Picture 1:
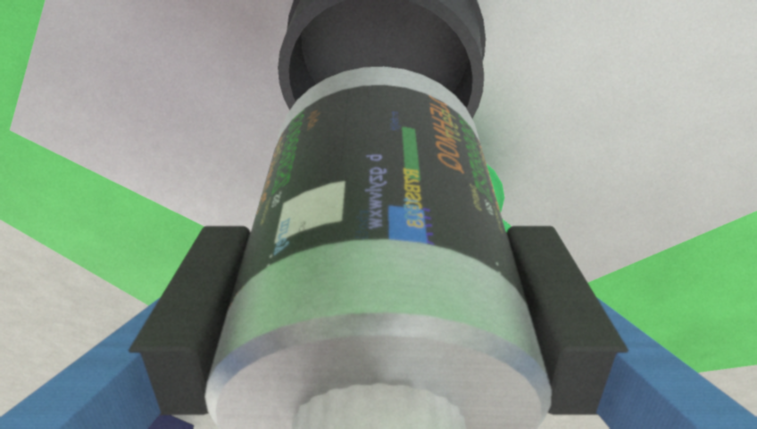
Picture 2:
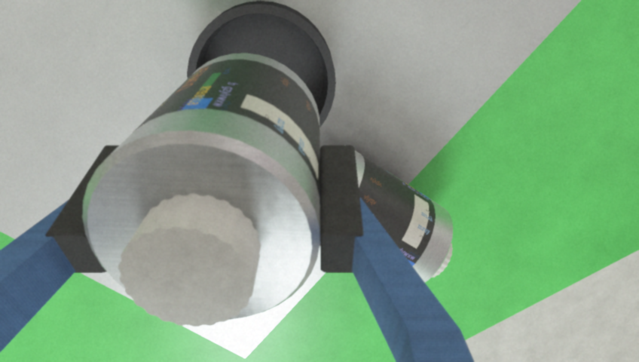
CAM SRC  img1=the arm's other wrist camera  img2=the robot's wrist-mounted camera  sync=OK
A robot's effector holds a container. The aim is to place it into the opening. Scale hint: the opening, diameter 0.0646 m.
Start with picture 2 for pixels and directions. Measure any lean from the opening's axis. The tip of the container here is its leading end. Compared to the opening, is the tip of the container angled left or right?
Right.

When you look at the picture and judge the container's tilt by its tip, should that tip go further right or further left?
The tip should go further left.

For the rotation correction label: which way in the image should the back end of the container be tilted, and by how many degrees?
Right, 5°

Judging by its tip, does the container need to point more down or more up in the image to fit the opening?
down

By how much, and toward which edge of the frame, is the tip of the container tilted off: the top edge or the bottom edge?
7° toward the top edge

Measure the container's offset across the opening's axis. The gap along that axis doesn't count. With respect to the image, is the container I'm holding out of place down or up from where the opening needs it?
down

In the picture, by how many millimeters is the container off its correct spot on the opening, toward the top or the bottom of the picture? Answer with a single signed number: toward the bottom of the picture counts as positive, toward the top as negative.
+7.8 mm

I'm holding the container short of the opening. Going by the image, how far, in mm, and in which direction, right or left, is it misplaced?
3.4 mm, left

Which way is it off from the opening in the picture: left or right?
Left

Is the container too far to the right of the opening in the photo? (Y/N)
N
